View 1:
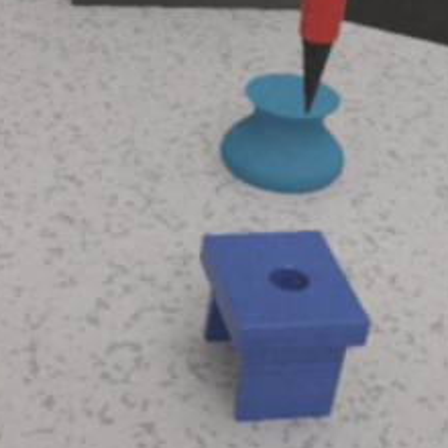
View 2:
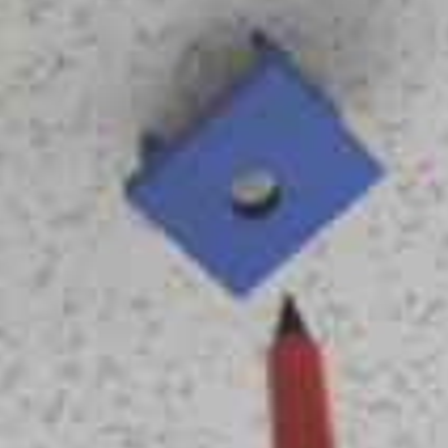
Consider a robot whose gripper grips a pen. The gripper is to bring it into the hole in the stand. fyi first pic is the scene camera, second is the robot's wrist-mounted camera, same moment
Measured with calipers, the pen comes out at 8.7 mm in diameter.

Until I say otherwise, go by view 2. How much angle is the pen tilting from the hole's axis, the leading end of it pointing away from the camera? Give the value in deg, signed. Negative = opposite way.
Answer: 1
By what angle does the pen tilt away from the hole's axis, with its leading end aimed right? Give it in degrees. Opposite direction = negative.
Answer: 5
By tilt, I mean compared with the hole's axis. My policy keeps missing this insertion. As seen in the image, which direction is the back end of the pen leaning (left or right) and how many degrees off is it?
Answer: Left, 5 degrees
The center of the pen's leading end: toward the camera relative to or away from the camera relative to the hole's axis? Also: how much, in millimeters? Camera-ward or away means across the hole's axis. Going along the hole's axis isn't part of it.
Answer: Toward, 3.2 mm
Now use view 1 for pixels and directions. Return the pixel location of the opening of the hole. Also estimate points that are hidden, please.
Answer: [289, 278]
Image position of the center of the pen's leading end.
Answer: [306, 113]
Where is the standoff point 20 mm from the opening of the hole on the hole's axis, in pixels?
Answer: [302, 208]
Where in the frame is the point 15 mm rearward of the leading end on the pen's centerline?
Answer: [315, 54]
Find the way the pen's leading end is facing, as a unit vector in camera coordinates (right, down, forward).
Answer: [-0.02, 0.77, 0.64]
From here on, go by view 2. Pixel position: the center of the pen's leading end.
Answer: [287, 293]
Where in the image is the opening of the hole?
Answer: [255, 196]
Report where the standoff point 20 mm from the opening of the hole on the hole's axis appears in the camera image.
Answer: [268, 244]
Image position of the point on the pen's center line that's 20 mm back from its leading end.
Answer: [294, 358]
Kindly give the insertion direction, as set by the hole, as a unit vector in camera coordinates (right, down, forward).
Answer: [-0.17, -0.53, 0.83]
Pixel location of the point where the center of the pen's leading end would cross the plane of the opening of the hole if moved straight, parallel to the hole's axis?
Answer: [254, 179]
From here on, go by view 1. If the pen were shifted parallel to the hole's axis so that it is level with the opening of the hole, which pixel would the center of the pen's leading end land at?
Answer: [276, 273]
